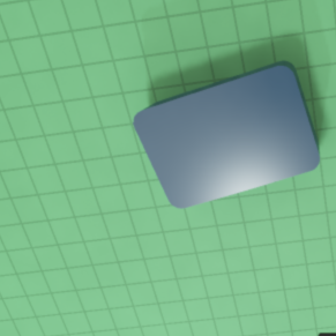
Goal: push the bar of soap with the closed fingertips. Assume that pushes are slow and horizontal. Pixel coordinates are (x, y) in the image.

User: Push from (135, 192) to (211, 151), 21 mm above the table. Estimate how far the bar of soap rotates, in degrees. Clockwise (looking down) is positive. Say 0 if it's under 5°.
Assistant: 0
